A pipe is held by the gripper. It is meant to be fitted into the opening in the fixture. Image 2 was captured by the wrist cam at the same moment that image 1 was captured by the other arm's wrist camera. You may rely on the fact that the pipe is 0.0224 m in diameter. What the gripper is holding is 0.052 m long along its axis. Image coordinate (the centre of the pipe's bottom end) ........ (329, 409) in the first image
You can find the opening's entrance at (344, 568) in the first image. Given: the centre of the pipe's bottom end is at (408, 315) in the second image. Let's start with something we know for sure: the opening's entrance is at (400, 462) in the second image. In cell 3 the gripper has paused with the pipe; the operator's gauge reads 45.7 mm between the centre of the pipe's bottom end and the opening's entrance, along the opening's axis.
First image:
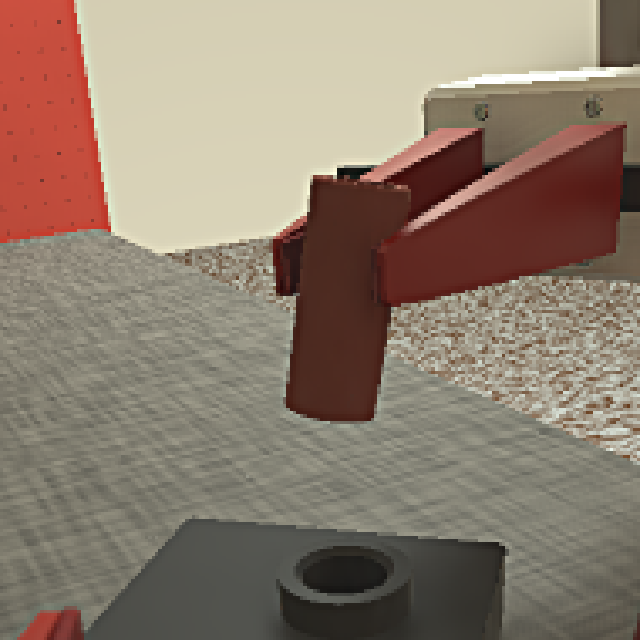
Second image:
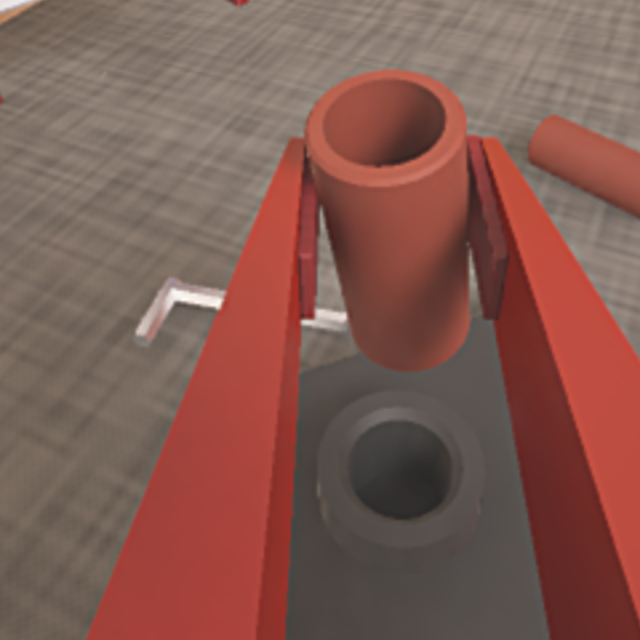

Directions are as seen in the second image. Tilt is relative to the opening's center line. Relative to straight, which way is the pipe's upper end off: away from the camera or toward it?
Its upper end is off toward the camera.

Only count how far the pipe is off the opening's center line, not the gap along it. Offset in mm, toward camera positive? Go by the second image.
-2.0 mm

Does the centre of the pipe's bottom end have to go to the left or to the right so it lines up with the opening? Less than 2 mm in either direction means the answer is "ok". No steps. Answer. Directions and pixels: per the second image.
ok

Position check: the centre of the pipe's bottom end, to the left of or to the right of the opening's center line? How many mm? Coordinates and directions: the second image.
Right, 0.6 mm

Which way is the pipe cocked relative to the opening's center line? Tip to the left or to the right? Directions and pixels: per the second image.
Right

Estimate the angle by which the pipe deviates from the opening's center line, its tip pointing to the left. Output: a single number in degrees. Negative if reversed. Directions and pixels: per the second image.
-5
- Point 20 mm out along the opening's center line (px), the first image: (341, 502)
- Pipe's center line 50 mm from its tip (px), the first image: (360, 188)
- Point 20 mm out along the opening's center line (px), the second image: (402, 407)
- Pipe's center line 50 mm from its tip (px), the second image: (384, 128)
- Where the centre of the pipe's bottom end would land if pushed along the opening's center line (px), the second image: (403, 453)
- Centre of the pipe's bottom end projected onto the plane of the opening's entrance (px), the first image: (337, 571)

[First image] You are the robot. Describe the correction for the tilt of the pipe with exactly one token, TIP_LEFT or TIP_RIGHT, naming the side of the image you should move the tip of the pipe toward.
TIP_RIGHT

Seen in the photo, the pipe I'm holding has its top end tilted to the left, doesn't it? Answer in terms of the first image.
No
